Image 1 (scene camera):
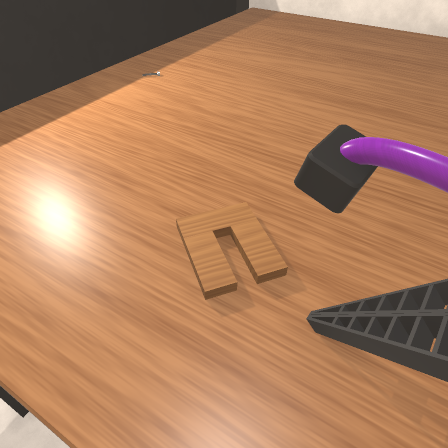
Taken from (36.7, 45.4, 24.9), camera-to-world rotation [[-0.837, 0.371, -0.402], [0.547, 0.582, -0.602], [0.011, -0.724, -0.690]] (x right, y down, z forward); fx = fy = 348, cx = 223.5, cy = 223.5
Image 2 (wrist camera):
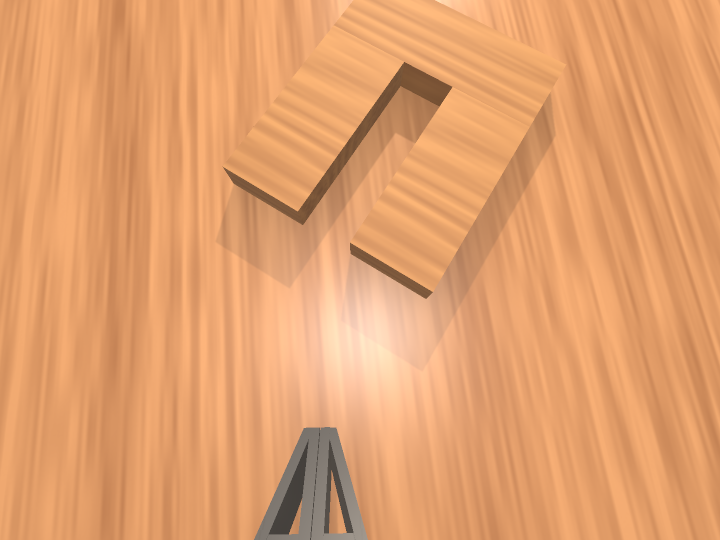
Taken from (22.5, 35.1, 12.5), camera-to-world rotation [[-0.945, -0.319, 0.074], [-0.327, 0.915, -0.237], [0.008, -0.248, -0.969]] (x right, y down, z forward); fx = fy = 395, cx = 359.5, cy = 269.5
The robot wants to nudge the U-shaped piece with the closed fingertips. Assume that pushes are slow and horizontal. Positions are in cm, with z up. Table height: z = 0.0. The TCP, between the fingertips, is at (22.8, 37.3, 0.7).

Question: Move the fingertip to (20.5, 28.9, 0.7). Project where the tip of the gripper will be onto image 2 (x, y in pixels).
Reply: (478, 204)

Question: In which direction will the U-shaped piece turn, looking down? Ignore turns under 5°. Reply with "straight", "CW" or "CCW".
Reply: CCW
